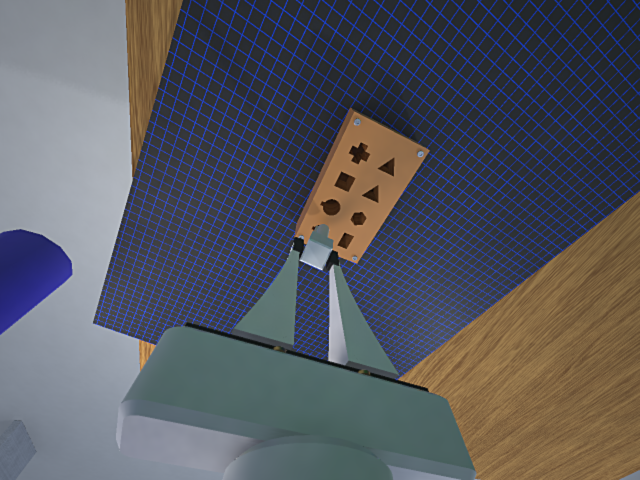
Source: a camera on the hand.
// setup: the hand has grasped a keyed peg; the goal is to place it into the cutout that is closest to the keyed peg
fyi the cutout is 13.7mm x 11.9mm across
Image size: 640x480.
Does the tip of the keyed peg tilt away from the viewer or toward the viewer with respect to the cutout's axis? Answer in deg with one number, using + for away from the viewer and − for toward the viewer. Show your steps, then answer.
If it were straight, the keyed peg would be seen about 29° from end-on
It's seen about 11° from end-on
Its rear end leans 29 - 11 = 18° toward the viewer, so its tip points away from the viewer
Final answer: 18
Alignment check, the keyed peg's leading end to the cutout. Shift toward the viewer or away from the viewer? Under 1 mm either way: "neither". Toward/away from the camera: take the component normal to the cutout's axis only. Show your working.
Tip at (323, 230), cutout at (319, 230)
Gap along the axis ≈ 8.5 mm
Pushed straight in, it lands at (323, 225)
Its miss has a component of 5.0 px toward the viewer
Scale that way ≈ 0.94 px/mm
Offset = 5.0 / 0.94 = 5.3 mm
Final answer: away
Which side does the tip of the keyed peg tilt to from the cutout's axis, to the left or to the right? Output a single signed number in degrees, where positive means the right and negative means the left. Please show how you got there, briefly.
Tip at (323, 230)
50 mm back along its center line: (319, 242)
If it were straight, that would be at (323, 262)
The difference has a component of 4.2 px to the left
At about 1.36 px/mm, that's 4.2 / 1.36 = 3.1 mm
Its rear end leans asin(3.1 / 50) = 4° that way, so its tip points to the right
Final answer: 4
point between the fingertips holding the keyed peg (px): (315, 248)
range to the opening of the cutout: 25.7 cm
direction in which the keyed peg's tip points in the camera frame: [0.07, -0.22, 0.97]
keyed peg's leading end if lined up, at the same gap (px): (319, 235)
